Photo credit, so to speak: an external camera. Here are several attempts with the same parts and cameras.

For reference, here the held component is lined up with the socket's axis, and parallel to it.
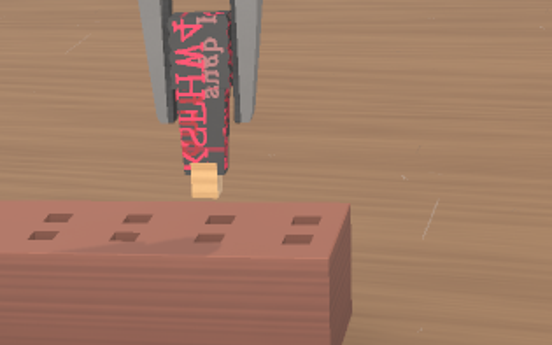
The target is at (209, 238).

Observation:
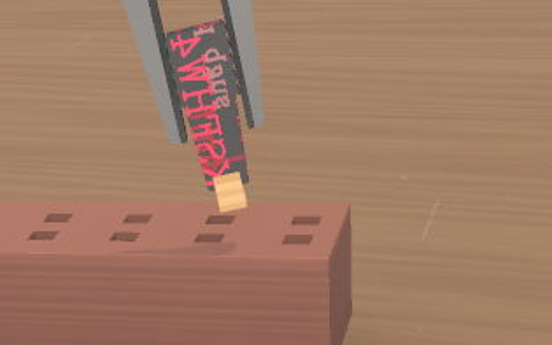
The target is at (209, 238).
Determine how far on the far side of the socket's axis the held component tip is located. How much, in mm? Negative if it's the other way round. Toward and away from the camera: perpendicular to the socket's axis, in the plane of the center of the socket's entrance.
-4.9
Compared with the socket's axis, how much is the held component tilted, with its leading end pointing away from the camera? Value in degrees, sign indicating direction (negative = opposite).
-2

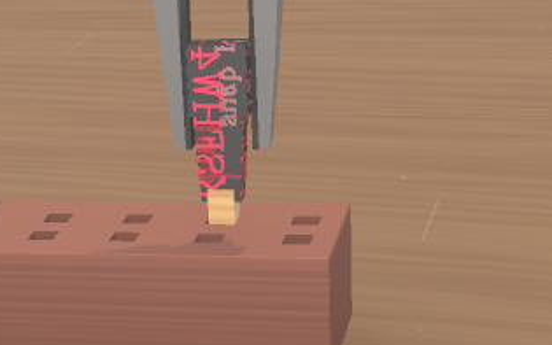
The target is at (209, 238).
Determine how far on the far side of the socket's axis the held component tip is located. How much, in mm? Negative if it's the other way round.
-2.9
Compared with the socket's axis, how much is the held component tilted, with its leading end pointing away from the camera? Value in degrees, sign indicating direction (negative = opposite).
3

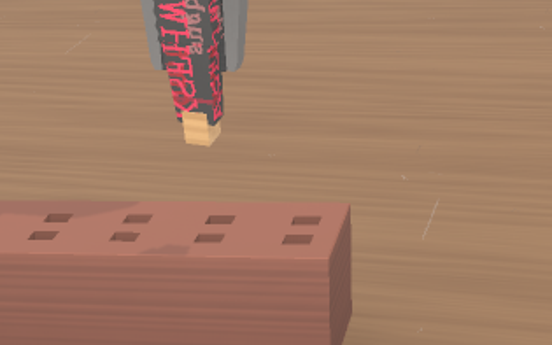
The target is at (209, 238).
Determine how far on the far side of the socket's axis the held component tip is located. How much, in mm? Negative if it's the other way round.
-1.6
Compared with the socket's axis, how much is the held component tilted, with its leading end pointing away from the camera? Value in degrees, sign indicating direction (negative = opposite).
15

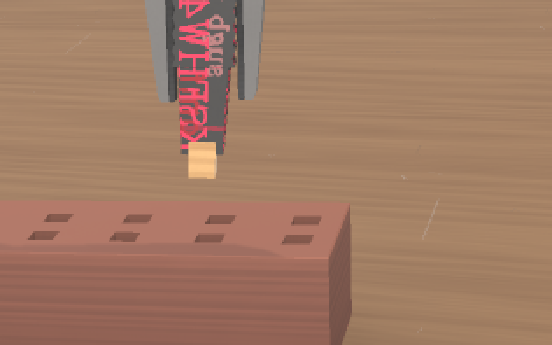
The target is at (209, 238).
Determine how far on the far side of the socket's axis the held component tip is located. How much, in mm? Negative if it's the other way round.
-3.1
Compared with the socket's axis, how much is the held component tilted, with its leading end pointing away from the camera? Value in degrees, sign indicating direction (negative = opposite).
1

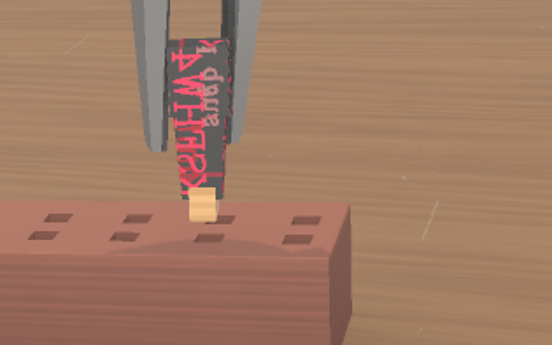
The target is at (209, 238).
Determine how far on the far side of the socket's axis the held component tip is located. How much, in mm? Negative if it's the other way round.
-4.2
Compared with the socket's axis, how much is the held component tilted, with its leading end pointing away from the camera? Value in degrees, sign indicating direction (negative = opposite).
8

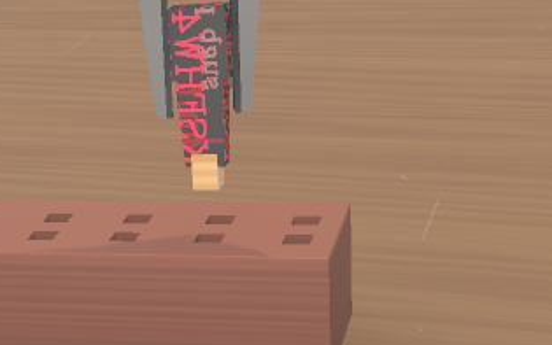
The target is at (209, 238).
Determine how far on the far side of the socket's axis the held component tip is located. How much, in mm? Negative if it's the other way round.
1.9
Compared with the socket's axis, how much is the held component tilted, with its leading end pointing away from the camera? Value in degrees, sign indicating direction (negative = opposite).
-3

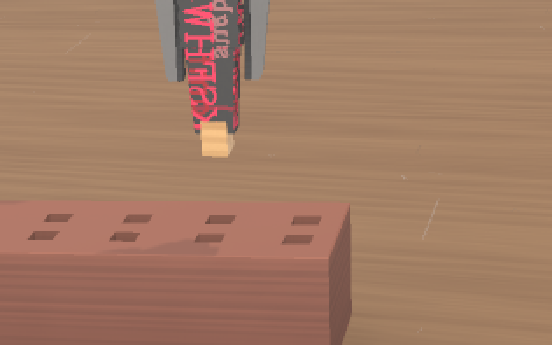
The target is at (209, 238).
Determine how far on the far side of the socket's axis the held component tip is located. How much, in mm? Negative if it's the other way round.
0.6
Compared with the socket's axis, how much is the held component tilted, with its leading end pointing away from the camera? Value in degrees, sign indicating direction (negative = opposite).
6
